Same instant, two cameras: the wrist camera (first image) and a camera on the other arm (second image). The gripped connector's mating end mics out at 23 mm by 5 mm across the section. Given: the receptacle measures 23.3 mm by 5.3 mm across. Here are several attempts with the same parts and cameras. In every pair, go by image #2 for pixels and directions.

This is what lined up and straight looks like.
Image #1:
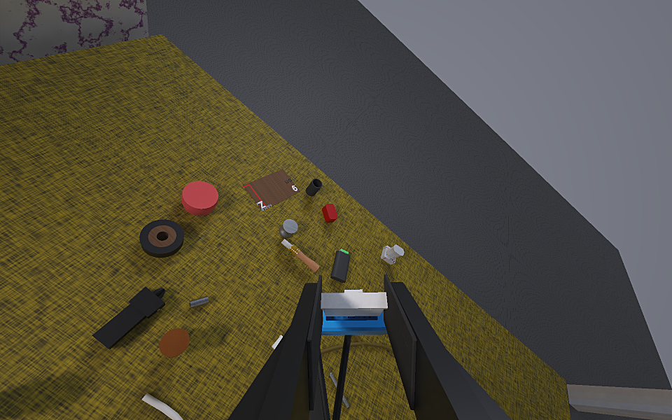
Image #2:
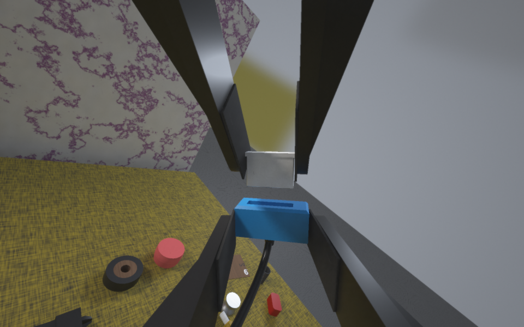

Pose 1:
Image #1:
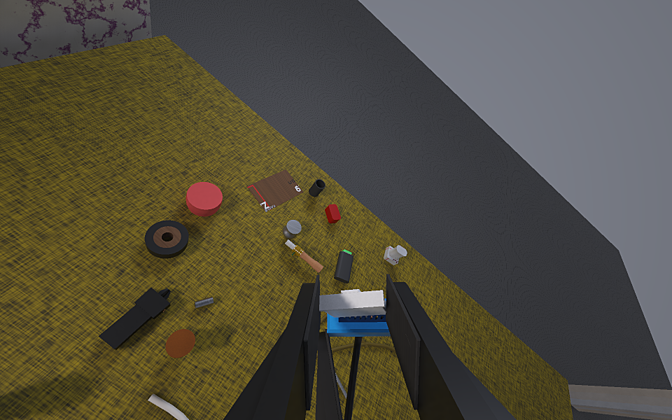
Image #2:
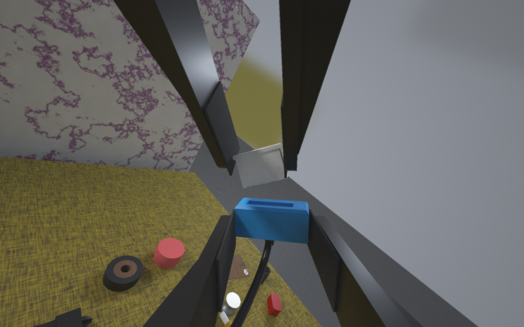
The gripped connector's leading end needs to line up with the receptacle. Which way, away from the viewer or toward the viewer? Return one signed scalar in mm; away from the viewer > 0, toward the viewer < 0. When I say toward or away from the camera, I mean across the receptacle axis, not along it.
-0.9
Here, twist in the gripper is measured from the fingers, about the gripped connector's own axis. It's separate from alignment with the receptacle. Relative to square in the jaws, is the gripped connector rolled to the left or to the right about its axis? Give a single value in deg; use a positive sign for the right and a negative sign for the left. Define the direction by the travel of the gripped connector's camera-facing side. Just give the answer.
0
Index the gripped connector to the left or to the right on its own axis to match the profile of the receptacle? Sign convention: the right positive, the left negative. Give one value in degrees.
0

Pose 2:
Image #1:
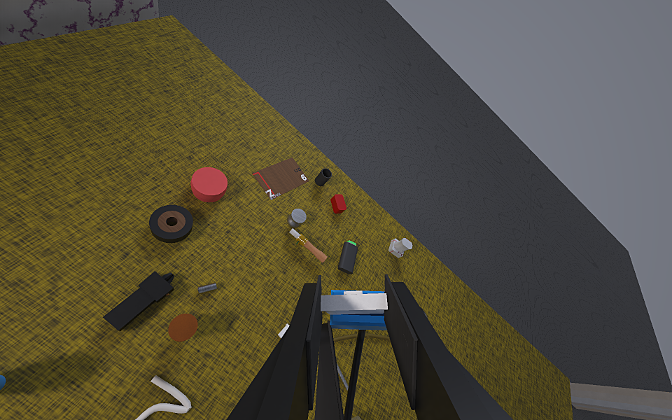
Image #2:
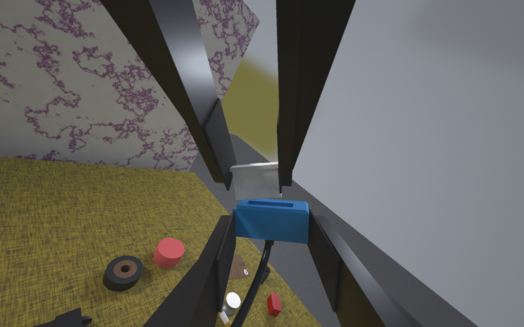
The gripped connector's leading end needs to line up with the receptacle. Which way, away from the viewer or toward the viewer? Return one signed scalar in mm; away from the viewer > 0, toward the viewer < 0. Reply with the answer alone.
-0.7
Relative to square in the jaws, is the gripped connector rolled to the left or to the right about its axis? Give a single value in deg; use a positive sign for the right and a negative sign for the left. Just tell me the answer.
0
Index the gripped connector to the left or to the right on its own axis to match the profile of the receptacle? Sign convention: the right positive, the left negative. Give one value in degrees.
-2

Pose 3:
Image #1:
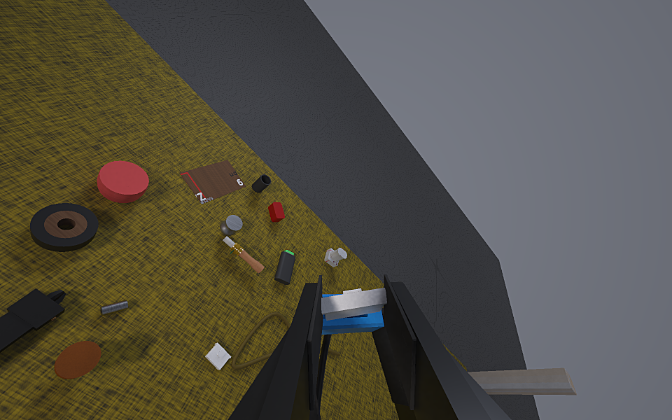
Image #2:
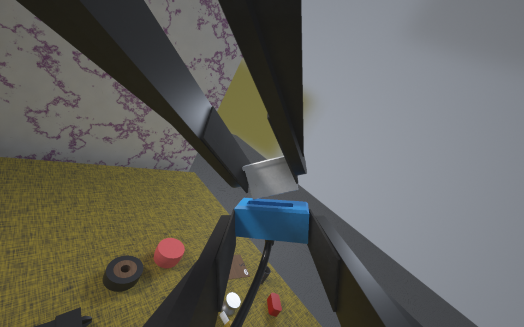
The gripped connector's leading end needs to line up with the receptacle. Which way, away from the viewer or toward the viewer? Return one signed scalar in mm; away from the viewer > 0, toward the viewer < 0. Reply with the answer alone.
1.0
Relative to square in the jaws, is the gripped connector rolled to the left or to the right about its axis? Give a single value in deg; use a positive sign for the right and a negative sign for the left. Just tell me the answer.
8
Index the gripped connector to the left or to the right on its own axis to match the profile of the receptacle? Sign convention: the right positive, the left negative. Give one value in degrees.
-4

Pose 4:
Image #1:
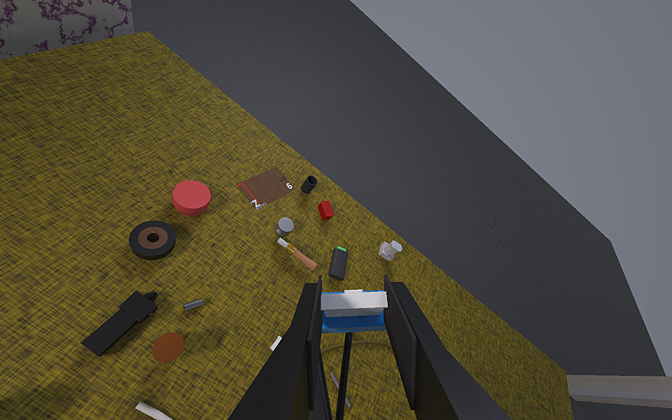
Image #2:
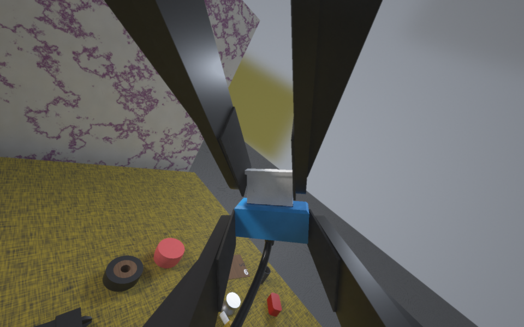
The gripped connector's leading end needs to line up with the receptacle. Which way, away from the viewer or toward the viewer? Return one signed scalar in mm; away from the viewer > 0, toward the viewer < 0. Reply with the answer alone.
0.1
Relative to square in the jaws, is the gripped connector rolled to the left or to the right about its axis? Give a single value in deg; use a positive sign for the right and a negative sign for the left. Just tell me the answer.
2
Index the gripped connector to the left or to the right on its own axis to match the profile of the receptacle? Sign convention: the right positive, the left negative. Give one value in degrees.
0
